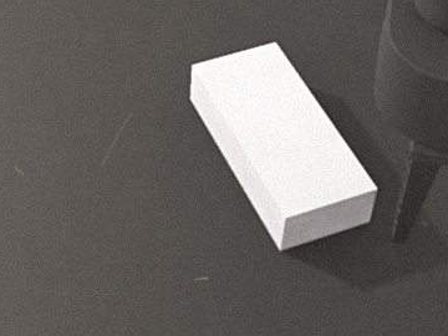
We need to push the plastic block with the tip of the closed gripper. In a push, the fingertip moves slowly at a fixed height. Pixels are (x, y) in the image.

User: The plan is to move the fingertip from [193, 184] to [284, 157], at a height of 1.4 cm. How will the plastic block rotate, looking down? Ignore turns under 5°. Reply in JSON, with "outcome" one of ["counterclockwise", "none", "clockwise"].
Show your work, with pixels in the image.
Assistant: In the image, it goes mostly right.
The center of mass is at [277, 140].
The push's line passes below the center of mass.
Pushing right, below the center of mass, turns it counterclockwise.
Answer: {"outcome": "counterclockwise"}
